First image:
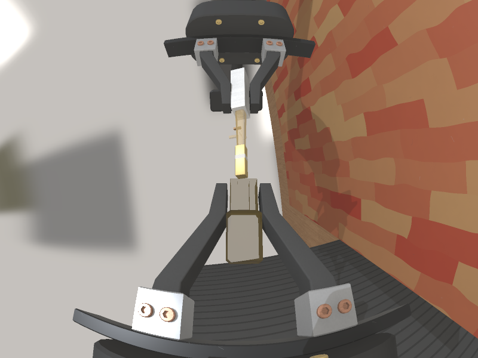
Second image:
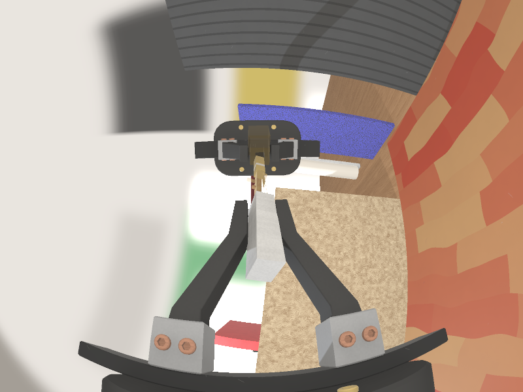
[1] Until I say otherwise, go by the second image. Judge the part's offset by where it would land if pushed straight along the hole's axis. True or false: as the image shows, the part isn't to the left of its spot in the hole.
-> False
